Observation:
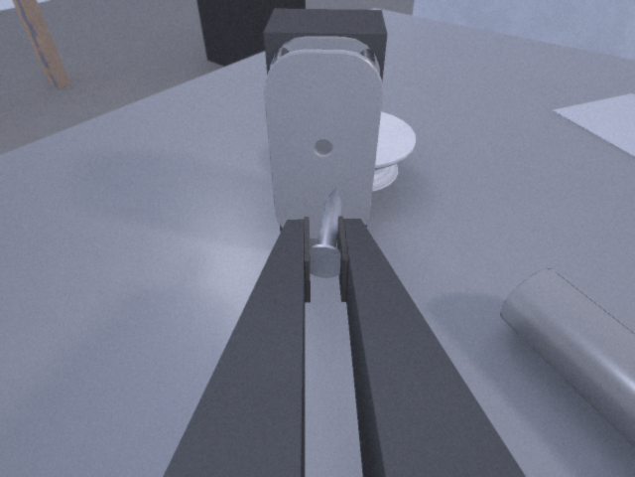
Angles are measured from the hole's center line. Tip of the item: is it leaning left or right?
Right.
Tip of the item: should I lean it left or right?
Left.
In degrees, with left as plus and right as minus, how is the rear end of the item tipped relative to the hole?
+5°
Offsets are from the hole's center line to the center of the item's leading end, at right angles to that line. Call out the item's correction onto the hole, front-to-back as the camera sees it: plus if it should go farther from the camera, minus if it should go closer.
-8.3 mm
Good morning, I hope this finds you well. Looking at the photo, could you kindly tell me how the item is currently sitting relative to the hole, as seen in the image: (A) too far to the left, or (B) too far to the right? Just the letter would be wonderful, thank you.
B
